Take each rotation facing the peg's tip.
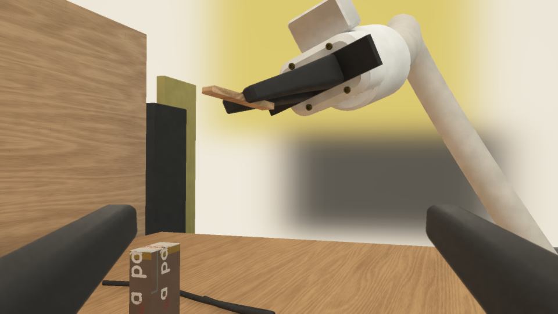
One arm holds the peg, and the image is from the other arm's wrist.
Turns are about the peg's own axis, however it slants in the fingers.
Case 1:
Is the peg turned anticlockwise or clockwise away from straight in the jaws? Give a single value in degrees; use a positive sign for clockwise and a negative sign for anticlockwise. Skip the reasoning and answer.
17
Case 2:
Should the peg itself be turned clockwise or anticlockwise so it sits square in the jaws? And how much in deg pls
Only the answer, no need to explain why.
17° anticlockwise
